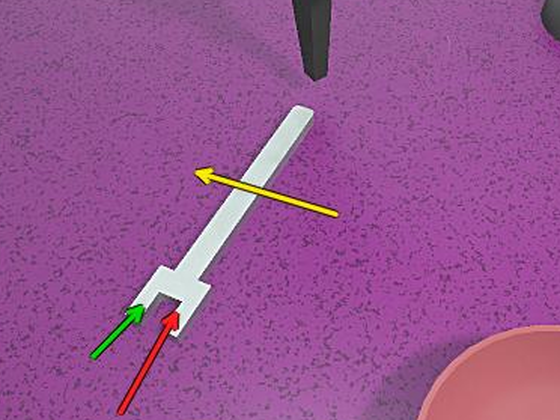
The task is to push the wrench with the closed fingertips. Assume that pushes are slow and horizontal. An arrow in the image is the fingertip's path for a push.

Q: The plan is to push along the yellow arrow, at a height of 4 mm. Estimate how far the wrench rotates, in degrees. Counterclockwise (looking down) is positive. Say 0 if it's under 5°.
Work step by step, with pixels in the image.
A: The push goes from (336, 214) to (197, 172).
In the image, it goes mostly left.
The center of mass is at (230, 218).
The push's line passes above the center of mass.
Pushing left, above the center of mass, turns it counterclockwise.
Answer: 33
